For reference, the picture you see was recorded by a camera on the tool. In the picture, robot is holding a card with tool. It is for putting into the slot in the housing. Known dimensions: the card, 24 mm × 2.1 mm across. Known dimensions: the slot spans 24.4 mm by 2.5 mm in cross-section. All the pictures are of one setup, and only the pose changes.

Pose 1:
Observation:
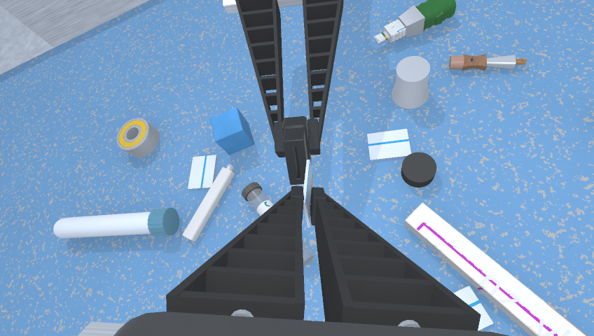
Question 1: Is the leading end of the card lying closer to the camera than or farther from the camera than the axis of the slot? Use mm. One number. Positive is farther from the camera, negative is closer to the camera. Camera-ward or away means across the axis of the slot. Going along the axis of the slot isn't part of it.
3.5
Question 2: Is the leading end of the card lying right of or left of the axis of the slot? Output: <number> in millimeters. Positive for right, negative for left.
9.0
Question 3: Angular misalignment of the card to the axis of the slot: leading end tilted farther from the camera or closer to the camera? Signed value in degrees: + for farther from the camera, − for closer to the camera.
-10
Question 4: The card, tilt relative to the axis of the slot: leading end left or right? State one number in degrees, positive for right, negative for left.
3
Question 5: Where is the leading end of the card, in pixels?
[310, 172]

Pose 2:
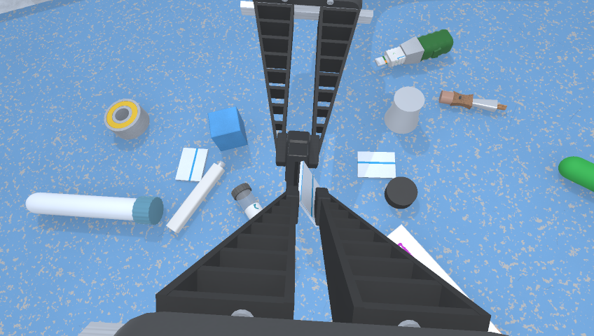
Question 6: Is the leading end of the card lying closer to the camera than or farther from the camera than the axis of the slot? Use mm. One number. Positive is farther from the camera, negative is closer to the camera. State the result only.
-8.7
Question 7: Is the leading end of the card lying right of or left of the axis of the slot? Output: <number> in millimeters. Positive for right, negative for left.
9.1
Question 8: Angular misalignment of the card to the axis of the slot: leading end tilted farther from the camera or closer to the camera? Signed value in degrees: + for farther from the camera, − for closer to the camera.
-5
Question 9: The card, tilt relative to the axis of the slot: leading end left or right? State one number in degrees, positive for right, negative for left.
1
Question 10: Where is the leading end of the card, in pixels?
[310, 174]

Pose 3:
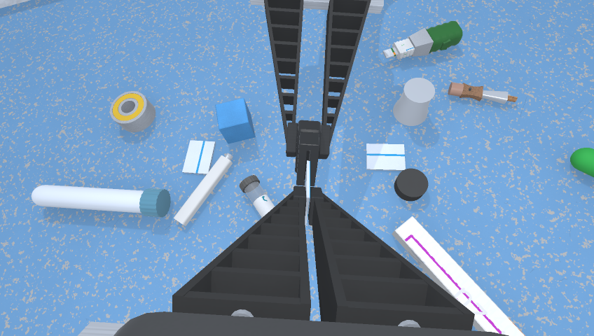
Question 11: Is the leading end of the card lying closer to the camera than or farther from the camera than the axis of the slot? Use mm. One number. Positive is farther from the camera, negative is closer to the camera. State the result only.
0.0
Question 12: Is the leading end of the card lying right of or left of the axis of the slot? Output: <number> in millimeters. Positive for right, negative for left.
0.0
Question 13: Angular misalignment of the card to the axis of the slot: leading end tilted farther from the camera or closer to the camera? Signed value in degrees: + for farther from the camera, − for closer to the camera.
0
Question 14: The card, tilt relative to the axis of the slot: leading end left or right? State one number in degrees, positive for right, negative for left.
0
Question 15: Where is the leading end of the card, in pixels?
[307, 175]

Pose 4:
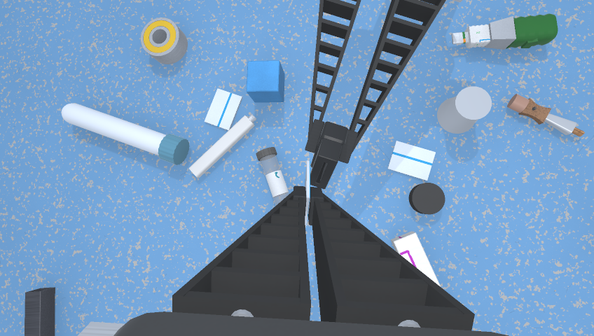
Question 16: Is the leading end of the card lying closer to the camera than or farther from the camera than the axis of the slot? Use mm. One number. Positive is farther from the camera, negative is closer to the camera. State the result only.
1.3
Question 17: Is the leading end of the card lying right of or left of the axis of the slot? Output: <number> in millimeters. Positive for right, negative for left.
-8.2
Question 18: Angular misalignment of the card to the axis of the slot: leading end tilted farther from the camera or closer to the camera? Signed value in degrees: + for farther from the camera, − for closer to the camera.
18
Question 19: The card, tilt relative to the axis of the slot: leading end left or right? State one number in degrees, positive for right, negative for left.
-11
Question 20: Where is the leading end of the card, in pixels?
[307, 175]

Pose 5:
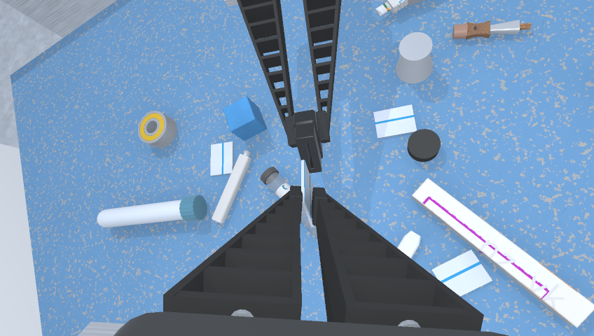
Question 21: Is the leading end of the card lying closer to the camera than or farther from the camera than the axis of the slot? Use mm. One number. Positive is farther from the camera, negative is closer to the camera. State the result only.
-6.8
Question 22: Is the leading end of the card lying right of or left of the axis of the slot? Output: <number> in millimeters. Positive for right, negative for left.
-1.3
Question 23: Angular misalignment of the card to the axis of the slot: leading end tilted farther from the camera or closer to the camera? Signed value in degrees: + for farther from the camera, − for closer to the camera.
0
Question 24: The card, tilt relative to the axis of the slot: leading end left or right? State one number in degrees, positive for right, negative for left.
0
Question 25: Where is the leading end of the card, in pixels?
[307, 173]

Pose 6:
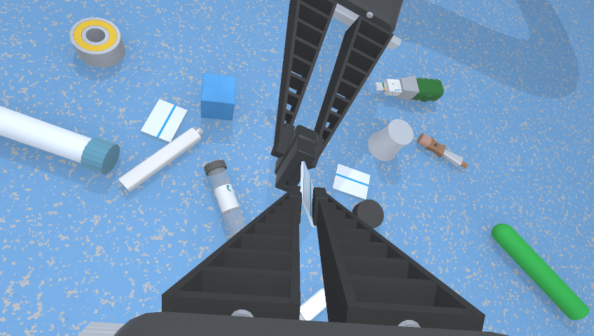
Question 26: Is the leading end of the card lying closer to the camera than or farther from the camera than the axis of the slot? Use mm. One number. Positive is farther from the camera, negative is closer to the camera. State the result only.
-0.2
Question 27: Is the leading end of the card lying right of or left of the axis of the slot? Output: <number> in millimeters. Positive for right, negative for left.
8.6
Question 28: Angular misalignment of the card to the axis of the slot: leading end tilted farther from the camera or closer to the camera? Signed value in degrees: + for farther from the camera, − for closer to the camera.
0
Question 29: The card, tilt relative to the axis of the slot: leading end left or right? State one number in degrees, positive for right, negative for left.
0
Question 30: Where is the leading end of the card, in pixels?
[308, 175]

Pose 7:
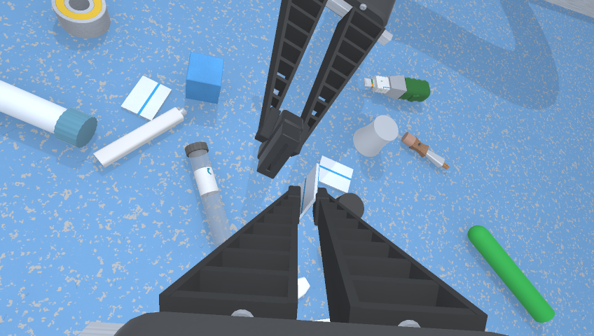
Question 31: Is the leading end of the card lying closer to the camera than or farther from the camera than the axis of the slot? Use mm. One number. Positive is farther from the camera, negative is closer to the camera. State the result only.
9.1
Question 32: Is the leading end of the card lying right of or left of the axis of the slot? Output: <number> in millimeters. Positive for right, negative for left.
20.3
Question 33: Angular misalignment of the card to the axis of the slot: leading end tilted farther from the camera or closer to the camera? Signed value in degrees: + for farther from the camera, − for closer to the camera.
2
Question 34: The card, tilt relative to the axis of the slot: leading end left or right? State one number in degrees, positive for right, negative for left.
4
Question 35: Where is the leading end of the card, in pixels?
[308, 176]

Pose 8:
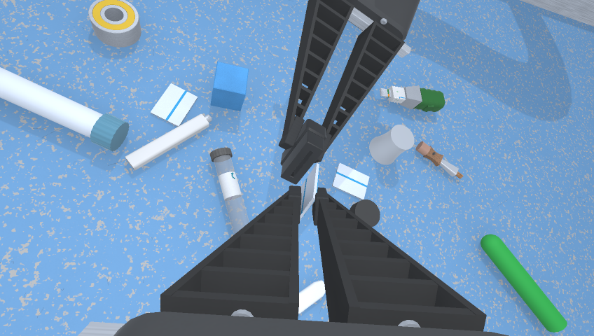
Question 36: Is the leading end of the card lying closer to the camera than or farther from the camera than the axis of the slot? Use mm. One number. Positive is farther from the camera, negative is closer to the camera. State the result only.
1.4
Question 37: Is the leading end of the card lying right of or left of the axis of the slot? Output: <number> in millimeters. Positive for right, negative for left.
5.5
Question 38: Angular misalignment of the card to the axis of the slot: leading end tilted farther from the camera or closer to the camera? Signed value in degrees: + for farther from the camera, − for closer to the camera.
2
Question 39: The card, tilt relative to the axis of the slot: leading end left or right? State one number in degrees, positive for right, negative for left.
3
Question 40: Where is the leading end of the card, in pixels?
[309, 176]
